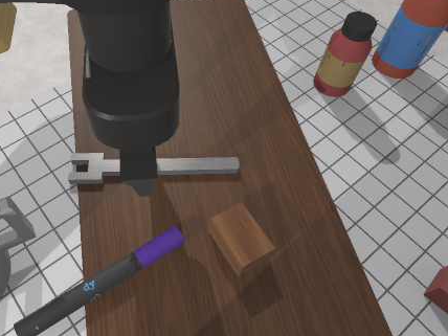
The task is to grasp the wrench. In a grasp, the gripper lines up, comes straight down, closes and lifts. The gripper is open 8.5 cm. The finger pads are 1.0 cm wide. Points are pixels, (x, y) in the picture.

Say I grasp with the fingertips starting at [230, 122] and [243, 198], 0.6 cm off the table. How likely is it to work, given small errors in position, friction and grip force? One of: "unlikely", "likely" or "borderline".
borderline
